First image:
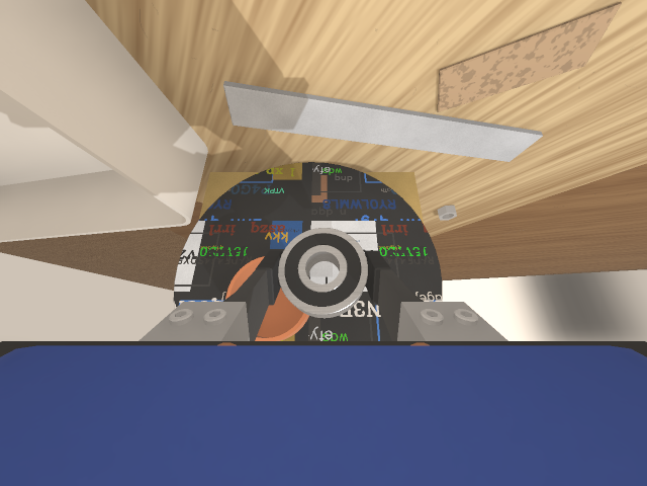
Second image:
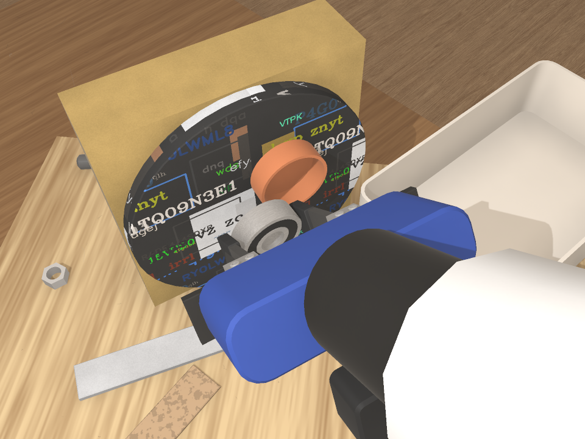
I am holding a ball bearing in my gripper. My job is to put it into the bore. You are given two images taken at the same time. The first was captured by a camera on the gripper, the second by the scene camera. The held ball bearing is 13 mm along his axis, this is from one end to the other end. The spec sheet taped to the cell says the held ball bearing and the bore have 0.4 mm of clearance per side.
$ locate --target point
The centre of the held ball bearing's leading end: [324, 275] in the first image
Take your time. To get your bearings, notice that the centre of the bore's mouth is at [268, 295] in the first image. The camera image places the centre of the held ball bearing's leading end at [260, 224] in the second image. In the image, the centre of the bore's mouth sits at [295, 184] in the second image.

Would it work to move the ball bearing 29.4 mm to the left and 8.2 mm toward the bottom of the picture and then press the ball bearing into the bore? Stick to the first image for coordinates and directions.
Not yet. Tilt the ball bearing's rear end 3.7 degrees to the right, pivoting on its leading end. Then make that move, and guide it straight in.
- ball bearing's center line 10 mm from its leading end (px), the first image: [323, 269]
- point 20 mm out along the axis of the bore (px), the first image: [259, 288]
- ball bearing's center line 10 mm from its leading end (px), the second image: [269, 236]
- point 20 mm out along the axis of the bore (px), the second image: [312, 207]
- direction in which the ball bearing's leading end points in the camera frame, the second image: [-0.55, -0.69, 0.48]
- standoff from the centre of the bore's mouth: 10.7 mm
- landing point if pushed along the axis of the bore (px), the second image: [252, 212]
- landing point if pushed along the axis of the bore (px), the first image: [324, 280]
